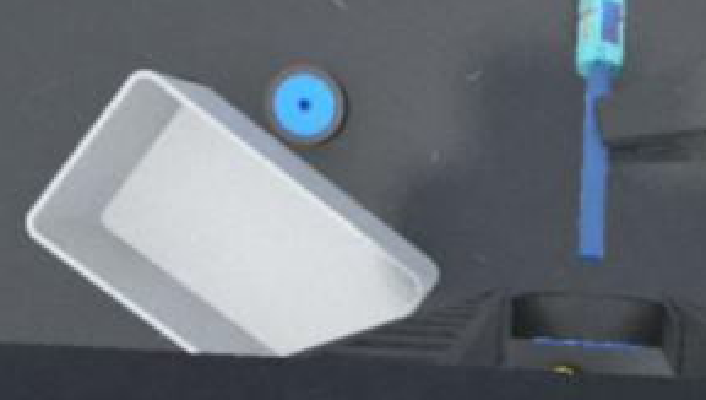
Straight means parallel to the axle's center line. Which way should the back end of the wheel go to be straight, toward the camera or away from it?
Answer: Toward the camera, by 3°.
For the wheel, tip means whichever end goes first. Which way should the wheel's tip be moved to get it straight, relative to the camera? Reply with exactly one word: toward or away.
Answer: away
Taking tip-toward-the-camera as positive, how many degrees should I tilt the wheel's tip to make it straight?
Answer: -3 degrees
